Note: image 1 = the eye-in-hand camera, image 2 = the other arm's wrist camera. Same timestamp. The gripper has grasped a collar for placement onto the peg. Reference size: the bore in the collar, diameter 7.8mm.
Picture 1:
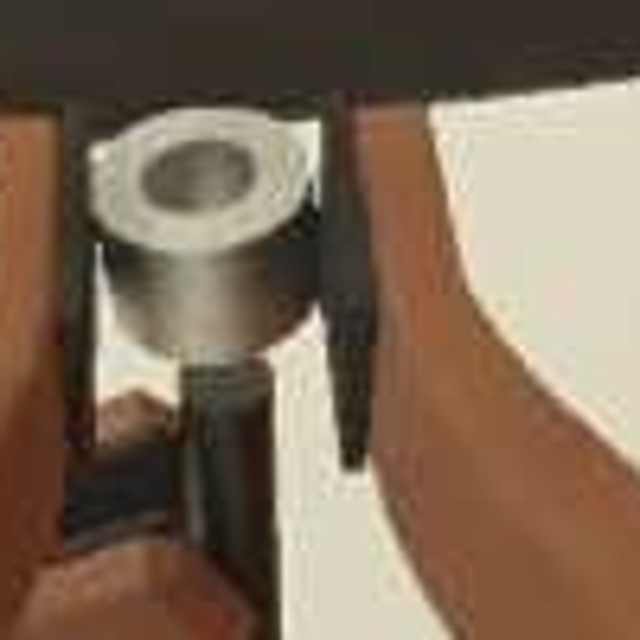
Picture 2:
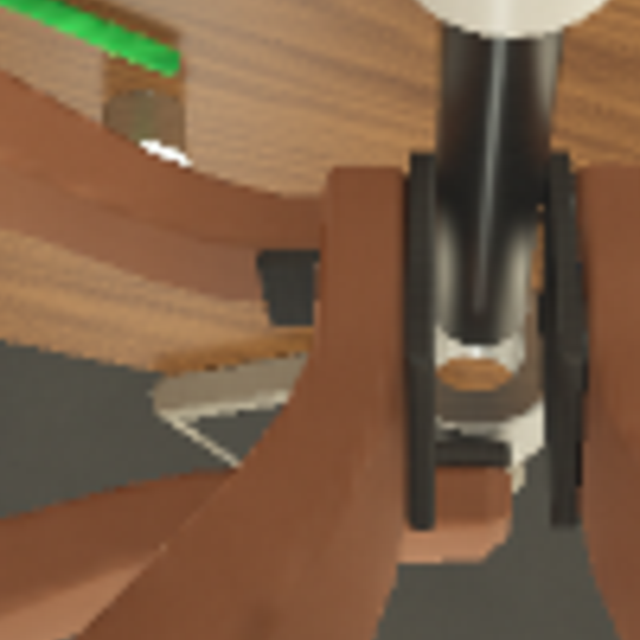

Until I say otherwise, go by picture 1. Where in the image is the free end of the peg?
(224,377)
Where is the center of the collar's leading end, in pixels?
(216,292)
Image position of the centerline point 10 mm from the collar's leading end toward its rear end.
(200,185)
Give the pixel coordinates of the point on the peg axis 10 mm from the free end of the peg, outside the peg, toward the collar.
(219,279)
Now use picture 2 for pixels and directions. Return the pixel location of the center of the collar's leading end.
(475,347)
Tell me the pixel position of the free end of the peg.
(480,305)
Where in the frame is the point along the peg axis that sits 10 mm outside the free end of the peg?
(476,348)
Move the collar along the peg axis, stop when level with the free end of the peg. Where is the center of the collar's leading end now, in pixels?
(478,308)
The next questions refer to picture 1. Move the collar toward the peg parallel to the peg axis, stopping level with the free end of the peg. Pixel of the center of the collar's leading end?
(221,378)
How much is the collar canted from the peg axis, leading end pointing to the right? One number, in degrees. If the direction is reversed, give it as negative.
3
